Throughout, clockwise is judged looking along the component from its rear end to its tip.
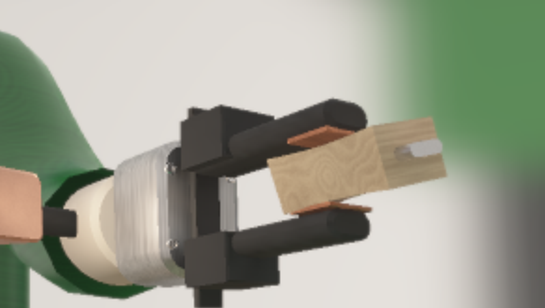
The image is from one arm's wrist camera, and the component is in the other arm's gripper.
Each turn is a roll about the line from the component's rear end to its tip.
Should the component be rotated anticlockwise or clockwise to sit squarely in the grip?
anticlockwise
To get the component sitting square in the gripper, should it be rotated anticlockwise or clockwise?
anticlockwise
